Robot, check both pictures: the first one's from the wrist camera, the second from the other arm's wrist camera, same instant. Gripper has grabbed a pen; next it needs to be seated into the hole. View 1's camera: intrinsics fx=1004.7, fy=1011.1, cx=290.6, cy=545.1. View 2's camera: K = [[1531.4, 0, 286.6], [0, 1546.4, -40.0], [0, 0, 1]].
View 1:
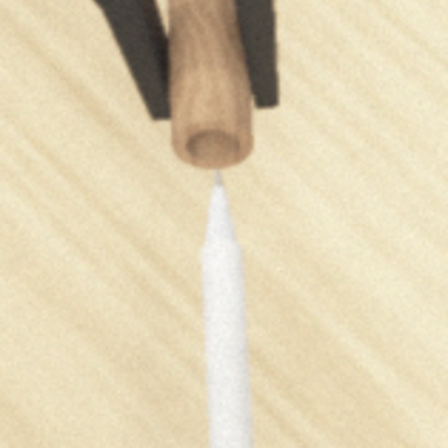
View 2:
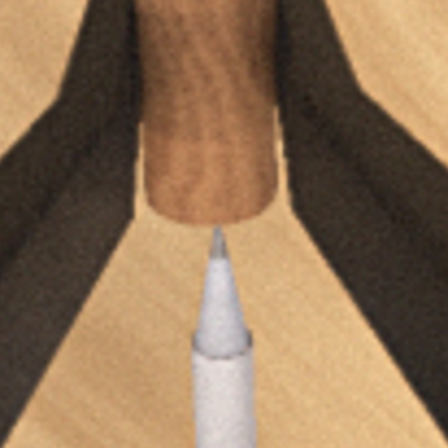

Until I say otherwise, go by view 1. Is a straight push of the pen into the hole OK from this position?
Yes. It's lined up and straight, so push it straight in.
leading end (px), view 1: (217, 170)
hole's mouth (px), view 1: (212, 146)
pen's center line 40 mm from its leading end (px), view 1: (228, 378)
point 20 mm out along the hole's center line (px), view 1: (217, 246)
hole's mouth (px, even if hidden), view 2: (211, 190)
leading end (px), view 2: (217, 225)
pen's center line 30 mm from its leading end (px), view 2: (225, 436)
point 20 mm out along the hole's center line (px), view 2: (215, 337)
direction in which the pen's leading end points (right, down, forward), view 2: [-0.01, -0.92, -0.39]
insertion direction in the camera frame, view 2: [-0.01, -0.92, -0.39]
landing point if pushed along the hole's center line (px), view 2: (216, 188)
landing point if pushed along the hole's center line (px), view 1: (216, 146)
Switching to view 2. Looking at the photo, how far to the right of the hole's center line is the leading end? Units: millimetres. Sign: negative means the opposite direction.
0.6
